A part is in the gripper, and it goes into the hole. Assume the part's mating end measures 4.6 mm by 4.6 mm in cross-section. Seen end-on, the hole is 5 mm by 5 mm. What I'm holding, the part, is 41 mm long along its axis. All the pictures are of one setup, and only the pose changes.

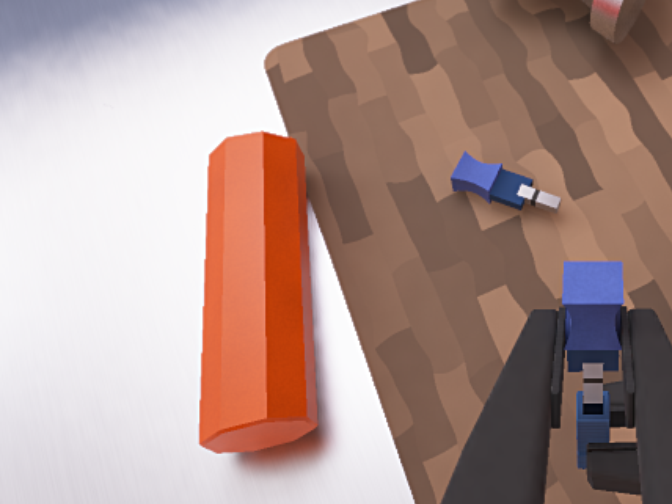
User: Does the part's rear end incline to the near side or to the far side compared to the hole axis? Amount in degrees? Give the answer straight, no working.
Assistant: 0 degrees
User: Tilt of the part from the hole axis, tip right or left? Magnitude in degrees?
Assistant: 0 degrees
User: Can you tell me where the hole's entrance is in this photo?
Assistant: [593, 405]

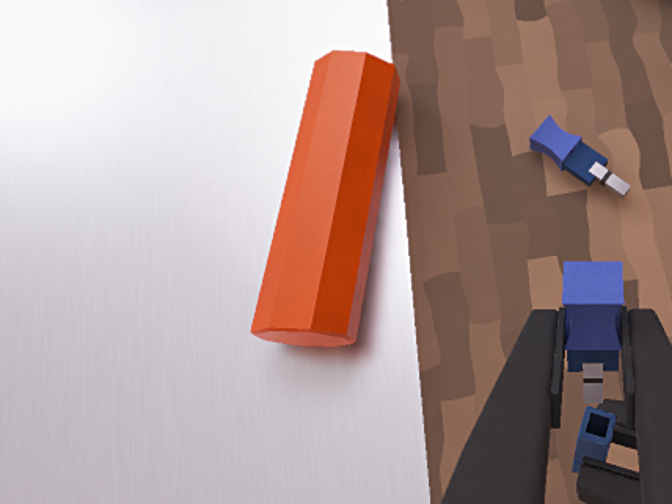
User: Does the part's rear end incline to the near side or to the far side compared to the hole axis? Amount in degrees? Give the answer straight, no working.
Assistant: Far side, 6 degrees
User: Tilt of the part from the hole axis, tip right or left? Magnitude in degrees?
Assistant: Right, 7 degrees
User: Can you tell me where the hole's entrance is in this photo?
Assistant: [597, 425]

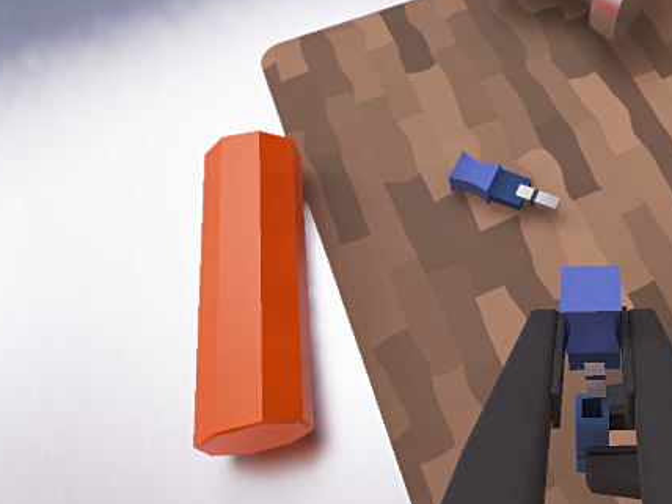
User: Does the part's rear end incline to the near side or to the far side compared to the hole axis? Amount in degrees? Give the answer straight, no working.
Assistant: Near side, 4 degrees
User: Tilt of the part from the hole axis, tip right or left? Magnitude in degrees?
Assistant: Right, 2 degrees
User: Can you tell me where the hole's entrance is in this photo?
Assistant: [592, 407]

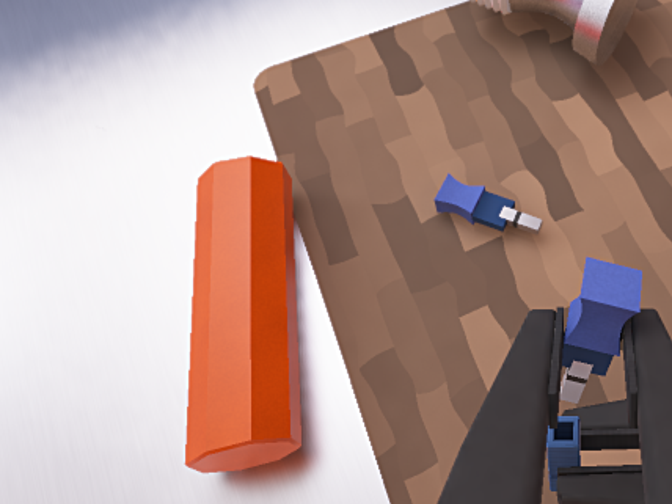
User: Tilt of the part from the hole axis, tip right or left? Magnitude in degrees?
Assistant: Left, 14 degrees
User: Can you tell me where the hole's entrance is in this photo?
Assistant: [563, 430]

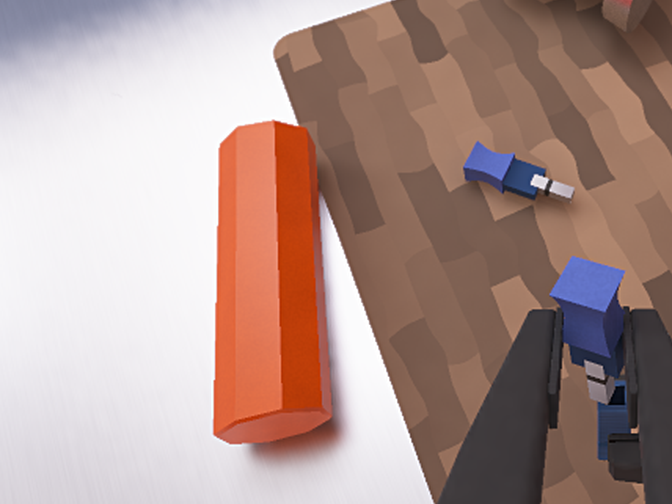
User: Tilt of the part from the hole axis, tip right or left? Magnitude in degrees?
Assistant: Right, 5 degrees
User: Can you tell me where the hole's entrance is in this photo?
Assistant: [614, 395]

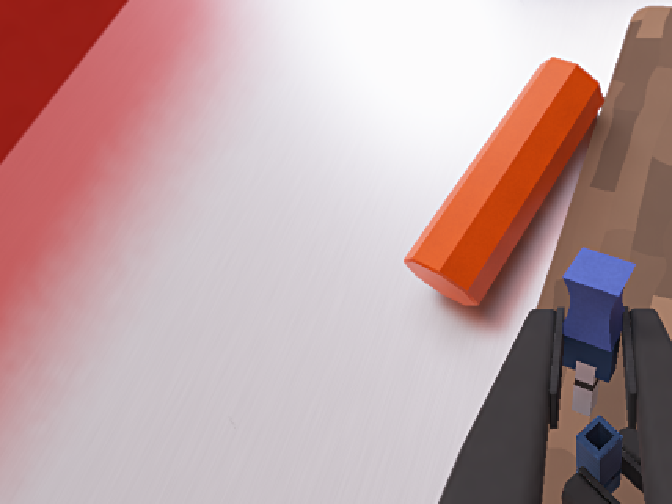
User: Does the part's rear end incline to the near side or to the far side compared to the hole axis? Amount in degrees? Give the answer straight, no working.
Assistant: Far side, 9 degrees
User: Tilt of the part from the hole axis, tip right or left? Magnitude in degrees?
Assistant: Left, 5 degrees
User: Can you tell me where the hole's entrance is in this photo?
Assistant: [599, 436]

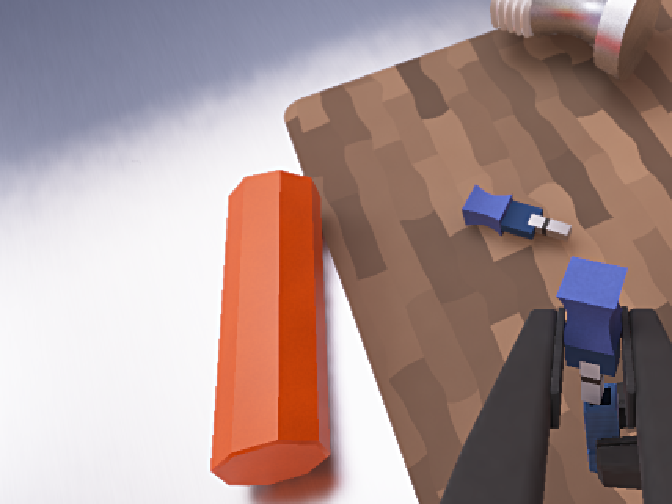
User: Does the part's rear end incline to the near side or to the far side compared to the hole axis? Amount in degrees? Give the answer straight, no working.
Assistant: Near side, 8 degrees
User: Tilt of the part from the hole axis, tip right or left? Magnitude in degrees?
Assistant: Left, 3 degrees
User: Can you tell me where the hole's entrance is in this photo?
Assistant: [600, 396]
